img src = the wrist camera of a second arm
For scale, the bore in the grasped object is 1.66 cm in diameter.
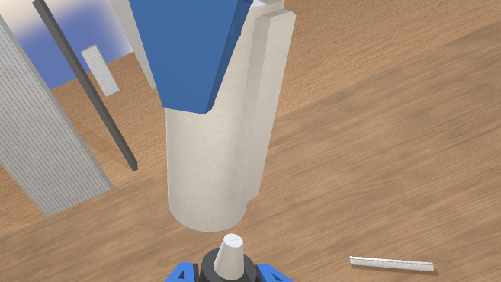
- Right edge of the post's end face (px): (243, 242)
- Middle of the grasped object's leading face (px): (206, 201)
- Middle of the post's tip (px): (233, 240)
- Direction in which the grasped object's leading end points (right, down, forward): [0.01, 0.80, 0.60]
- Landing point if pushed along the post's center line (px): (203, 234)
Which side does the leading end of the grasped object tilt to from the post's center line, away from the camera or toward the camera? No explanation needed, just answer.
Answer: Away
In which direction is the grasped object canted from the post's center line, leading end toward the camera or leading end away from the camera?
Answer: Away
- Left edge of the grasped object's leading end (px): (169, 195)
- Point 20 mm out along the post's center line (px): (244, 171)
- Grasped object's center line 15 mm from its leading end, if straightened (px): (212, 145)
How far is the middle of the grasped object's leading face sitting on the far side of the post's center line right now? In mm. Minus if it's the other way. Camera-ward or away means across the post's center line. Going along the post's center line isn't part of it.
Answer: 0.3
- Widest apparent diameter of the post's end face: 20 px
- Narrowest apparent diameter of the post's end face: 13 px
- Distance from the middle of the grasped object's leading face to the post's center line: 7.6 mm
